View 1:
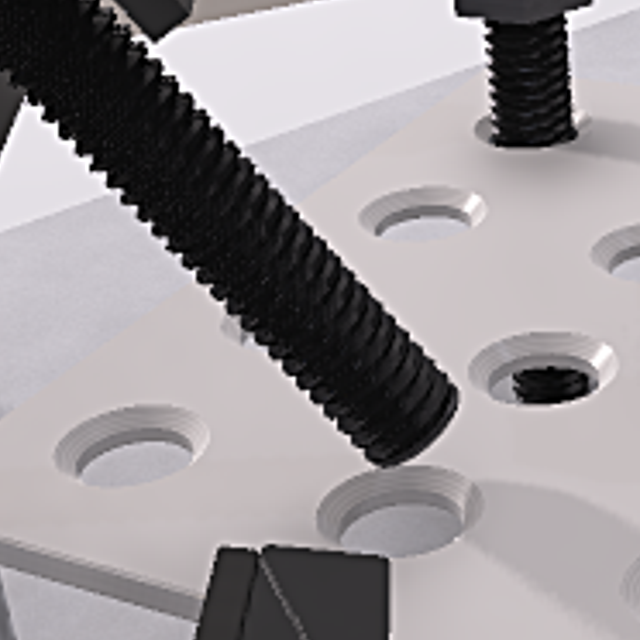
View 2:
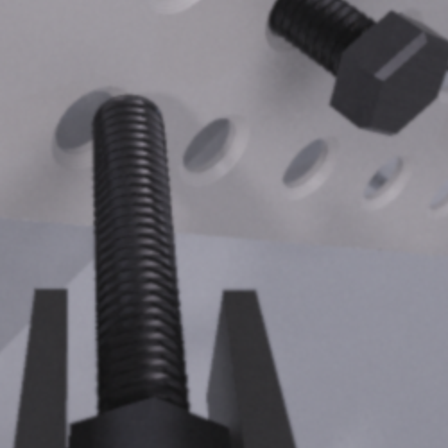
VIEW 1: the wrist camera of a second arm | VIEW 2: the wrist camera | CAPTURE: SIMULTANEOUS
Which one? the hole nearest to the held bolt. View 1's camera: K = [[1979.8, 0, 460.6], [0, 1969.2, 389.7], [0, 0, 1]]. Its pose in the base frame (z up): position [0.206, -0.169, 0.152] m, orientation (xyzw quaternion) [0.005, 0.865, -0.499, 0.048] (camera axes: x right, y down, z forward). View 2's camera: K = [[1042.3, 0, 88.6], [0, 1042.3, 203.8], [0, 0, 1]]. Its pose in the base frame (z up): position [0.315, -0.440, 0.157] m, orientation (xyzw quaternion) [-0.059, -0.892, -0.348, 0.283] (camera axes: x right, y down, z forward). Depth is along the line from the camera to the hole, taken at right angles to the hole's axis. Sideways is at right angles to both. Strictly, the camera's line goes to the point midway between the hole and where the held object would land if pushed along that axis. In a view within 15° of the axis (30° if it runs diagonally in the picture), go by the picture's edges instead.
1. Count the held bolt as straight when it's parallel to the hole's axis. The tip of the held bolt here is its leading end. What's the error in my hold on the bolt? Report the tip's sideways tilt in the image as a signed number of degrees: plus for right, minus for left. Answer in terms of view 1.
33°
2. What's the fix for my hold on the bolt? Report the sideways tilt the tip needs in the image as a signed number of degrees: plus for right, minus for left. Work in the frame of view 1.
-33°
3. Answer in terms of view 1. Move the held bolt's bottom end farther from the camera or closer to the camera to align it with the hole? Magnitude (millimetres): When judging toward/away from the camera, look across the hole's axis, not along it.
5.0 mm closer
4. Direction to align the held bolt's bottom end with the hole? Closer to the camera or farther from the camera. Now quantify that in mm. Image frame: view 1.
5.0 mm closer
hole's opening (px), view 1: (399, 509)
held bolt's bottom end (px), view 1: (416, 427)
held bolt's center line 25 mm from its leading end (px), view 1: (253, 252)
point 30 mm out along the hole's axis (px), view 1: (366, 240)
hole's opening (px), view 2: (93, 129)
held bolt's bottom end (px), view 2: (127, 121)
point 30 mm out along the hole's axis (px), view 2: (201, 236)
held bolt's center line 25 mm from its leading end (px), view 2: (133, 228)
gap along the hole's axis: 6.3 mm
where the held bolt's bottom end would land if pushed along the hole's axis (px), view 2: (106, 100)
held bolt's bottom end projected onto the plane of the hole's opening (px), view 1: (422, 480)
